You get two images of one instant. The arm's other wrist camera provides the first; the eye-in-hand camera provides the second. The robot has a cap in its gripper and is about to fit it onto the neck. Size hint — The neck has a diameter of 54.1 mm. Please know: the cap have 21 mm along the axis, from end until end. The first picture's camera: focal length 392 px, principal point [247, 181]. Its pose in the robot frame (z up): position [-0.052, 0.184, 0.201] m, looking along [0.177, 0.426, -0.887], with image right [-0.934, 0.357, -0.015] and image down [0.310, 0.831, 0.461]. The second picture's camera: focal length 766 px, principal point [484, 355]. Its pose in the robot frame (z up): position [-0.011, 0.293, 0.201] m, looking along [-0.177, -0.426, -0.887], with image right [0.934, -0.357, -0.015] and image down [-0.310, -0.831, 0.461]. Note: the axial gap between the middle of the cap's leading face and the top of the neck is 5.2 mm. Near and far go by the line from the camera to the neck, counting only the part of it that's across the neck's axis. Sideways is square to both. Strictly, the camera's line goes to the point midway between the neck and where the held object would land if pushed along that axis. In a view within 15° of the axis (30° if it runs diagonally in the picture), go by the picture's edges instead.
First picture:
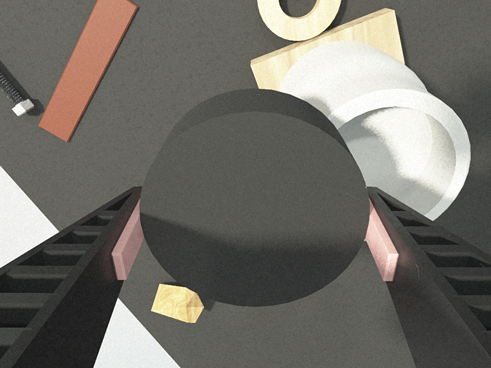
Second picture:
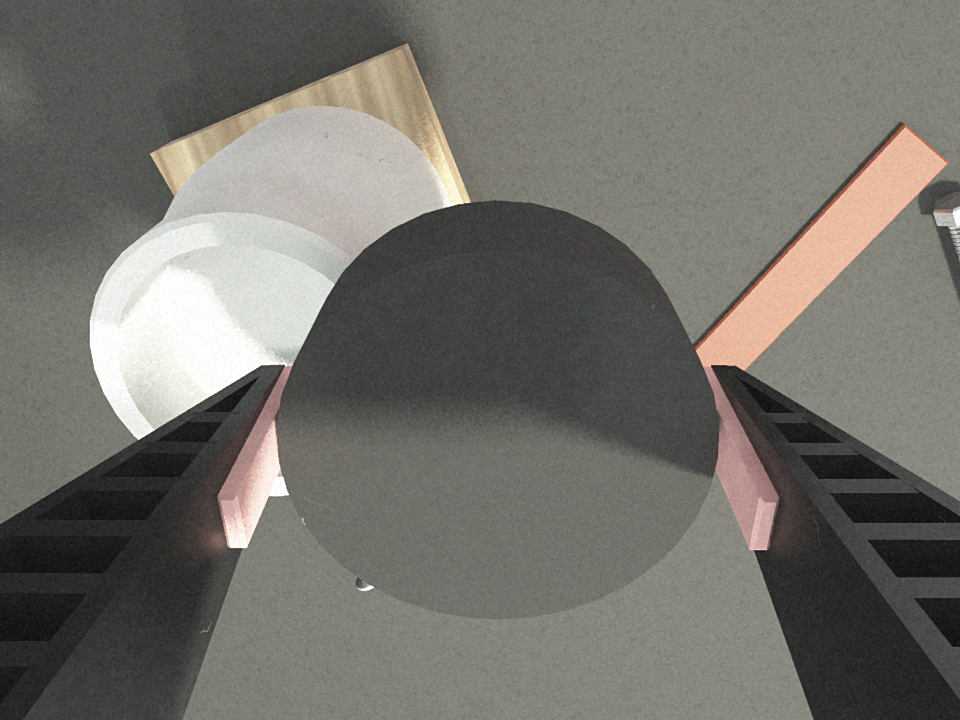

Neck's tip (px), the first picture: [383, 174]
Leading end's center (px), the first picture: [254, 184]
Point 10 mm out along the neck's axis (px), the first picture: [393, 189]
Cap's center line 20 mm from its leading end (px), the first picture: [254, 219]
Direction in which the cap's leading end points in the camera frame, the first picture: [0.01, -0.46, 0.89]
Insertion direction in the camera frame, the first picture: [0.01, -0.46, 0.89]
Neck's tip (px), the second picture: [250, 370]
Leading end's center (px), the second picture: [496, 381]
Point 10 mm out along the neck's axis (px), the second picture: [232, 401]
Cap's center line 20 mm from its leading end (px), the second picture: [496, 453]
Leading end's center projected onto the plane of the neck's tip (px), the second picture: [496, 366]
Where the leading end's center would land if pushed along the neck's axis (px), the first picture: [254, 176]
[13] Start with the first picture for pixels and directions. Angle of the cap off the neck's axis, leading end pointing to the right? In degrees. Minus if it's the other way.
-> 0
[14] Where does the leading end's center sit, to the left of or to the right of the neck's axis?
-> Left
